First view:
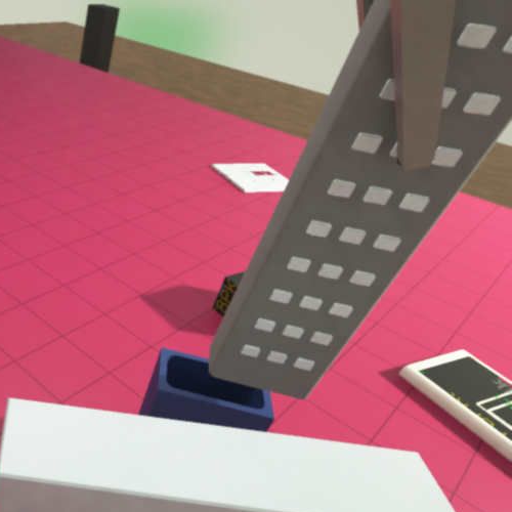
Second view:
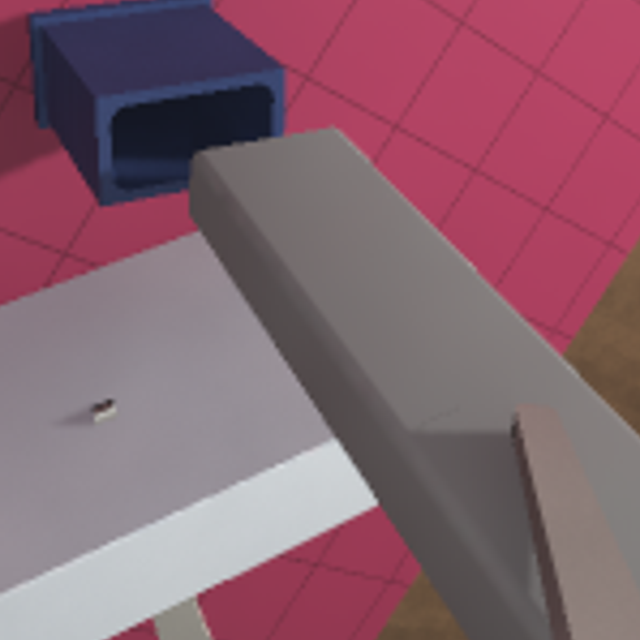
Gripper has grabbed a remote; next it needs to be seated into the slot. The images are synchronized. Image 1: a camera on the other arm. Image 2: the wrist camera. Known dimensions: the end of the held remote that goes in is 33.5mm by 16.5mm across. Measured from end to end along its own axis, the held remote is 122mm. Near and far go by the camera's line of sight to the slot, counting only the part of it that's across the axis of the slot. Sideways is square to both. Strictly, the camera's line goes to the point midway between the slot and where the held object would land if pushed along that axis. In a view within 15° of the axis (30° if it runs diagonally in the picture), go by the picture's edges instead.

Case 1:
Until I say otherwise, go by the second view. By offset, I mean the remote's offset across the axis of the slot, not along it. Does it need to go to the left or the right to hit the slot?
left
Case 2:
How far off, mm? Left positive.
-5.7 mm
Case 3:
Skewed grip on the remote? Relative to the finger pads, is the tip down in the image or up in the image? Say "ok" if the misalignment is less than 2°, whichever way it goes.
up
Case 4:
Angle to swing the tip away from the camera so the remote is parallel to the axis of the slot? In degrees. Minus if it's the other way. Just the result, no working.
5
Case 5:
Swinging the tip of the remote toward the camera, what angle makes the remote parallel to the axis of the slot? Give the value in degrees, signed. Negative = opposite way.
-5
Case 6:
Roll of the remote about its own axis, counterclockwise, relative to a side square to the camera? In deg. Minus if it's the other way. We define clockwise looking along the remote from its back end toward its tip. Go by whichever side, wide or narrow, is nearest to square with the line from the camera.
-35
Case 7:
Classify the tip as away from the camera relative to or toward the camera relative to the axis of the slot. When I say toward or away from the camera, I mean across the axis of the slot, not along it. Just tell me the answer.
away
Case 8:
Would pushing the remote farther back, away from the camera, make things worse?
Yes
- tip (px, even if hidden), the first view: (255, 372)
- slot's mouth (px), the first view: (214, 380)
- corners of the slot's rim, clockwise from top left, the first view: (167, 353), (260, 375), (266, 411), (165, 386)
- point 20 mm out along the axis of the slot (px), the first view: (232, 341)
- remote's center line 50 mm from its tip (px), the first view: (321, 262)
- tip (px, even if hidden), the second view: (264, 171)
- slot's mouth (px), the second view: (194, 136)
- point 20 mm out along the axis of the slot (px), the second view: (231, 177)
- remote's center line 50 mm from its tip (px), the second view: (386, 321)
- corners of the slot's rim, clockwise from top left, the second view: (109, 108), (274, 81), (273, 162), (113, 193)
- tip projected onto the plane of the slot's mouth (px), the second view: (241, 147)
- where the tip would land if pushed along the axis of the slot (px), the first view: (243, 395)
